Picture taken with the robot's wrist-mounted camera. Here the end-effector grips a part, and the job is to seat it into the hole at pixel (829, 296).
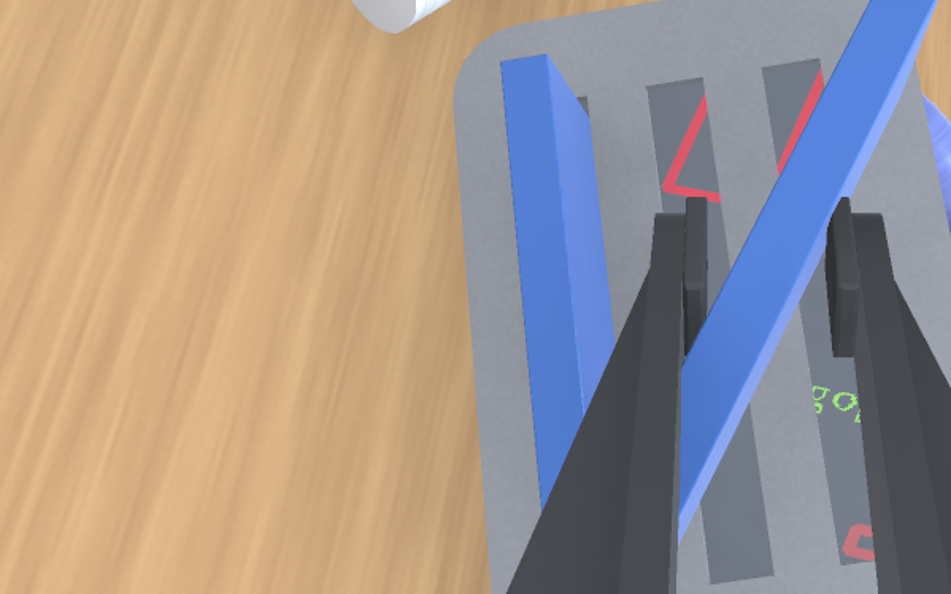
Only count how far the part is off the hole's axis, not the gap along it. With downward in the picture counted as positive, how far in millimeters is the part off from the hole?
+3.5 mm
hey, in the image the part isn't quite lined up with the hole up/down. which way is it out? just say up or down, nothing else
down
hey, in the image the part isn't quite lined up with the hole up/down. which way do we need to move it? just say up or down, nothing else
up
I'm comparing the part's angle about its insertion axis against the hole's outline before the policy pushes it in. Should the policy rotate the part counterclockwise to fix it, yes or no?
Yes.
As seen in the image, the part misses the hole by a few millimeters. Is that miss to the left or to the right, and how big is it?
To the left, 8.0 mm
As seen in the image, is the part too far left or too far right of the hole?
Too far left
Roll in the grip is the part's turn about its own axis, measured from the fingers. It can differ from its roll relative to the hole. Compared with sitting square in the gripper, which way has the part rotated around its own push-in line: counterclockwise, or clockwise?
It has rotated clockwise, by 27 degrees.
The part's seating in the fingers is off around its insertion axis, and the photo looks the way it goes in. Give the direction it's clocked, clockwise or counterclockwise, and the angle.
clockwise, 27°
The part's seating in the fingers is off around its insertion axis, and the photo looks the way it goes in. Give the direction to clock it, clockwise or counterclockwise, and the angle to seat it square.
counterclockwise, 27°
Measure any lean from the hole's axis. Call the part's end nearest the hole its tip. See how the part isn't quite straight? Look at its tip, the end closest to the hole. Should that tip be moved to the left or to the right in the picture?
Right
